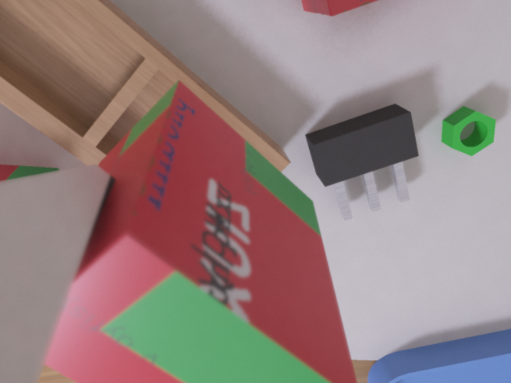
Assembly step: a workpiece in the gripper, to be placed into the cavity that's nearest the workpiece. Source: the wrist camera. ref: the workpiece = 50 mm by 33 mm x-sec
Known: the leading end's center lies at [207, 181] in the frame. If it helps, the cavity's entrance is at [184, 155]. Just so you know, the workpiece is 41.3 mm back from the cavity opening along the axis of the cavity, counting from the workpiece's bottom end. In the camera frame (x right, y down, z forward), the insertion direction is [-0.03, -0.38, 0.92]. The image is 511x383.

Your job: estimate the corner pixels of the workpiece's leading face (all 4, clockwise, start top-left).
[179, 79], [312, 200], [229, 261], [100, 161]
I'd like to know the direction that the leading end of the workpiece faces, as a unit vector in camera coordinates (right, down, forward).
[0.07, -0.52, 0.85]
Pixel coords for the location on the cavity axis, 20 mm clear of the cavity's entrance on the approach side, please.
[183, 176]
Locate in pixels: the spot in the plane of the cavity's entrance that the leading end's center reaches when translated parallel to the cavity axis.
[202, 135]
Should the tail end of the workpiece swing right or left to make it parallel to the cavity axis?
Right
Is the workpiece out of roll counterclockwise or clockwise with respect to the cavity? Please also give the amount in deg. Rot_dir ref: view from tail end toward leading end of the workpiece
3 deg clockwise
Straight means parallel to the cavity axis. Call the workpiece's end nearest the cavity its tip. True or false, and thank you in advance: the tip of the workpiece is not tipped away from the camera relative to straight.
True
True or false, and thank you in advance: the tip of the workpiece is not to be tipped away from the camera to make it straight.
False
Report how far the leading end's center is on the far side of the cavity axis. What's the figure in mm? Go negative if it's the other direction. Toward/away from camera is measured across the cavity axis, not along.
-7
